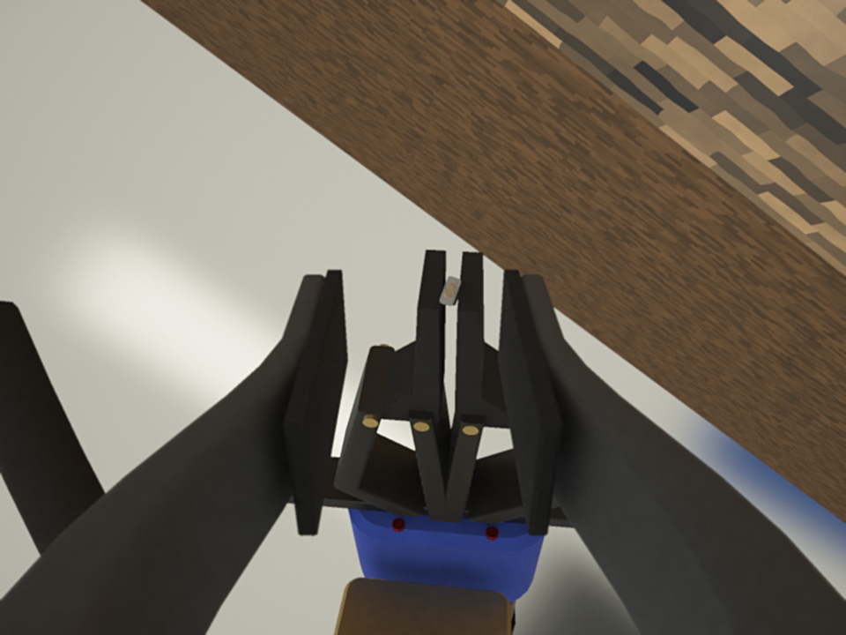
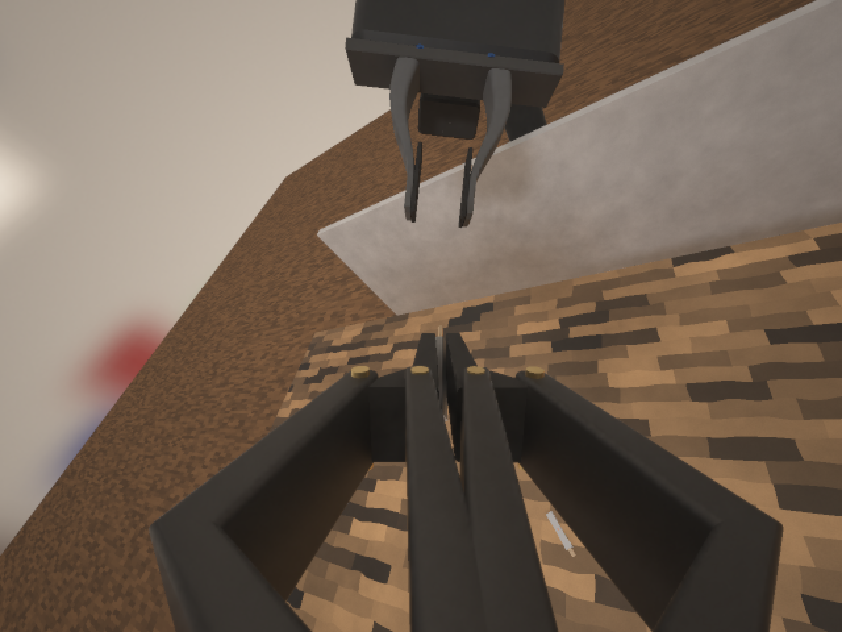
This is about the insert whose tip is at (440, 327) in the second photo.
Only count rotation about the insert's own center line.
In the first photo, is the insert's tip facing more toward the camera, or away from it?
toward

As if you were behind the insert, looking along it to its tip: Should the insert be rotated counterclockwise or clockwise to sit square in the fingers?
clockwise

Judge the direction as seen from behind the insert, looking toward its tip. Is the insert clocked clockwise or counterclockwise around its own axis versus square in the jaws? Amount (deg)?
17 degrees counterclockwise
